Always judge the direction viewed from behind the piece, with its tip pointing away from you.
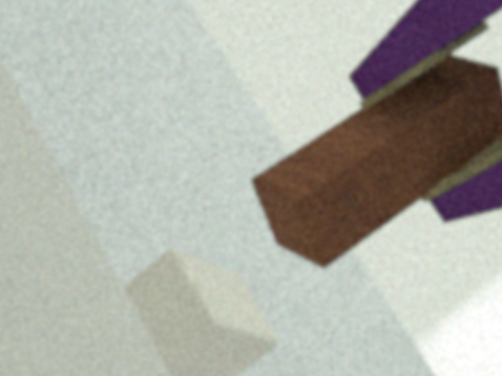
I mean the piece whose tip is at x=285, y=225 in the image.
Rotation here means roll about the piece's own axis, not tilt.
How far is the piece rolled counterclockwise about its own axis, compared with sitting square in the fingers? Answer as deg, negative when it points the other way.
31
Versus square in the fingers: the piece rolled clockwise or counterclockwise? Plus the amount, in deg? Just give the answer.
counterclockwise, 31 degrees
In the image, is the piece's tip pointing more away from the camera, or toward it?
toward
